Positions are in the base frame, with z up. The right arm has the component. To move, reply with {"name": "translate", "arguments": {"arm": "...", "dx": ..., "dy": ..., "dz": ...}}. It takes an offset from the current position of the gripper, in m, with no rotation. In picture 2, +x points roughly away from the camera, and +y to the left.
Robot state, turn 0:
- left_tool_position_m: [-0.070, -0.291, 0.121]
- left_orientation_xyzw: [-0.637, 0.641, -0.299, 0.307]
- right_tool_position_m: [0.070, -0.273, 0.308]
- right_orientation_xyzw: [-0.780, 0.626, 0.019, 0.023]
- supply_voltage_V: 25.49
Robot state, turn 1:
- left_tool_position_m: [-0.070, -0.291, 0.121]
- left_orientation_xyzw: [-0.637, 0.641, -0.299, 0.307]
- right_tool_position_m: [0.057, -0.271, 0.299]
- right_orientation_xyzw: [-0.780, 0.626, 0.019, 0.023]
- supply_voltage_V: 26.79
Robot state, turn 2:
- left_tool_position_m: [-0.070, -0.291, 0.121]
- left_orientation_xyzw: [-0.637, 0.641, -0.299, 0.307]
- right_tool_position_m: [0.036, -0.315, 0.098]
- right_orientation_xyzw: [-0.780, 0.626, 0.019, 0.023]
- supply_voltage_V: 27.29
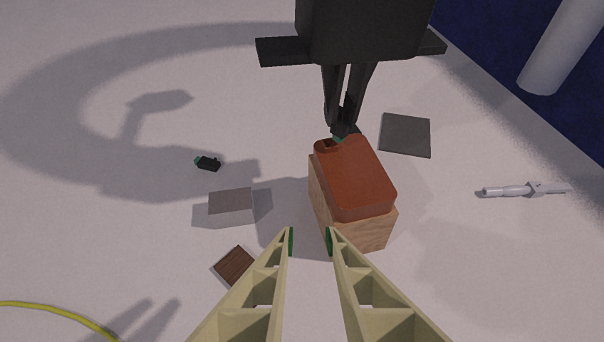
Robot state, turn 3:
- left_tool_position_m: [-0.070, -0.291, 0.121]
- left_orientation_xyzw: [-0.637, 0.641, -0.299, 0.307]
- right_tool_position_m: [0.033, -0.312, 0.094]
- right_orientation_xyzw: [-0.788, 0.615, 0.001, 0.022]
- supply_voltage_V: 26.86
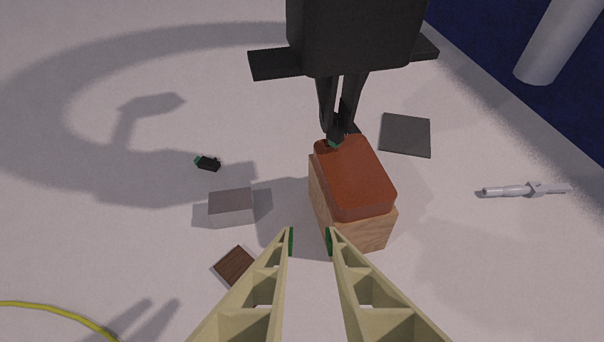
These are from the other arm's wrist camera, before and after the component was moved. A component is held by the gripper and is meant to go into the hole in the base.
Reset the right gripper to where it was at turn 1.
{"name": "translate", "arguments": {"arm": "right", "dx": 0.024, "dy": 0.041, "dz": 0.205}}
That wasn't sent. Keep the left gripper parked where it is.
{"name": "translate", "arguments": {"arm": "left", "dx": 0.000, "dy": 0.000, "dz": 0.000}}
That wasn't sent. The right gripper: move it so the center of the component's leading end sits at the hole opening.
{"name": "translate", "arguments": {"arm": "right", "dx": 0.003, "dy": 0.004, "dz": -0.001}}
